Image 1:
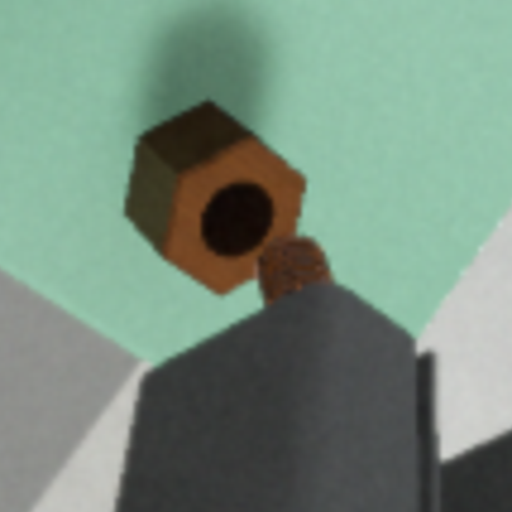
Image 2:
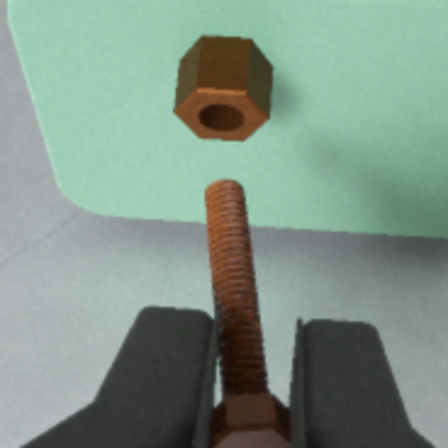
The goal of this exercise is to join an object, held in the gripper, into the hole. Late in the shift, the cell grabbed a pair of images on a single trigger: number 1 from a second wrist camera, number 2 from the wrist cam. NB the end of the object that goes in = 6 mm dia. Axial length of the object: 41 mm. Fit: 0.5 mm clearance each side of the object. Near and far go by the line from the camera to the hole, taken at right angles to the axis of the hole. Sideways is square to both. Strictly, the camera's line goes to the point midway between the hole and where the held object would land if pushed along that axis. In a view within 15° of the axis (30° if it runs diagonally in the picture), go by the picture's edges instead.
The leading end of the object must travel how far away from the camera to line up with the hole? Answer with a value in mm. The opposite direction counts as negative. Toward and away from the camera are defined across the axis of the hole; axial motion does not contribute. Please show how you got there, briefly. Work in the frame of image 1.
Image 1: leading end at [290, 264], hole at [237, 219]
Image 2: leading end at [224, 192], hole at [221, 118]
Let g be the gap along the axis, d the offset away from image 1's camera, and s the offset downward in image 1
s ≈ -0.4 mm
In image 1 it looks 5.5 mm out along the axis: 0.54 g + 0.84 d = 5.5
In image 2 it looks 10.3 mm out along the axis: 0.82 g - 0.04 d - 0.58 s = 10.3
Solving: g = 12.2 mm, d = -1.3 mm
=> +1.3
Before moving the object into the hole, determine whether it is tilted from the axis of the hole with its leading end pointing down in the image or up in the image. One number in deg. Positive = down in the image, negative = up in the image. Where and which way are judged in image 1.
-15
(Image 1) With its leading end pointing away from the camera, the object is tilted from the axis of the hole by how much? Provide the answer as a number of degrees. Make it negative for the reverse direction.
+7
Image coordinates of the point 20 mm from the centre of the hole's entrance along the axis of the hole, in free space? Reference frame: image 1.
[339, 319]
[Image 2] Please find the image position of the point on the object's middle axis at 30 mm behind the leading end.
[242, 367]
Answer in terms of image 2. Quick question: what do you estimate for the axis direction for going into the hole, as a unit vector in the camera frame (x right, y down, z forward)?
[0.06, -0.89, 0.44]
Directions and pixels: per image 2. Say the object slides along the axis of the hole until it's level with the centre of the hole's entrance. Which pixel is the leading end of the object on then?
[230, 120]
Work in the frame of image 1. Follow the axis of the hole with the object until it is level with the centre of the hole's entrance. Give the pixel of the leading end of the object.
[230, 206]
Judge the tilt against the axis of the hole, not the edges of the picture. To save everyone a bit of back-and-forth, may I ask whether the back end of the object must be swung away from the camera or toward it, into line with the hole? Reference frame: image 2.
Away
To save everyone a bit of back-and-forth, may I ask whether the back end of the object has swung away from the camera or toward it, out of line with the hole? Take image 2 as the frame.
Toward
